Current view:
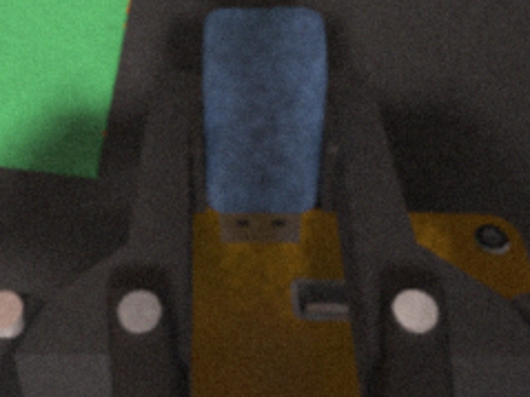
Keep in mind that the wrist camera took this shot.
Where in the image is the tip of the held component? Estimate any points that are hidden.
(259, 229)
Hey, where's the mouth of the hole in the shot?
(338, 299)
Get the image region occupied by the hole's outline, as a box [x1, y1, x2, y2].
[296, 284, 381, 316]
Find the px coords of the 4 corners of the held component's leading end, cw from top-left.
(219, 216), (297, 216), (299, 243), (220, 243)
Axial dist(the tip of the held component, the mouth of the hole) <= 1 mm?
no
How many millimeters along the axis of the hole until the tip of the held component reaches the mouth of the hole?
9.2 mm
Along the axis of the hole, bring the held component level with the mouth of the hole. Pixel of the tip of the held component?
(255, 265)
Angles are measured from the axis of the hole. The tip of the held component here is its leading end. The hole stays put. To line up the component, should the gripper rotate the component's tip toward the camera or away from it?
Rotate the tip 6° toward the camera.
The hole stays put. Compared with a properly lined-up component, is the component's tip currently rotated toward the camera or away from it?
The tip is rotated 6° away from the camera.
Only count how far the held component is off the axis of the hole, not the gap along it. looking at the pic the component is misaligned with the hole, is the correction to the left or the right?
to the right
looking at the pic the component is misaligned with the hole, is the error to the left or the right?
to the left
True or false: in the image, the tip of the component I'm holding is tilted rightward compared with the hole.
True
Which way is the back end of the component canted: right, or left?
It's canted left.
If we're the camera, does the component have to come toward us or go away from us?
toward us
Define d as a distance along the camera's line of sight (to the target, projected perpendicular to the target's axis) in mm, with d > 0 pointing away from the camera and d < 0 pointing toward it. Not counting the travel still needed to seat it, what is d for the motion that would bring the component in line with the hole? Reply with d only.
-2.7
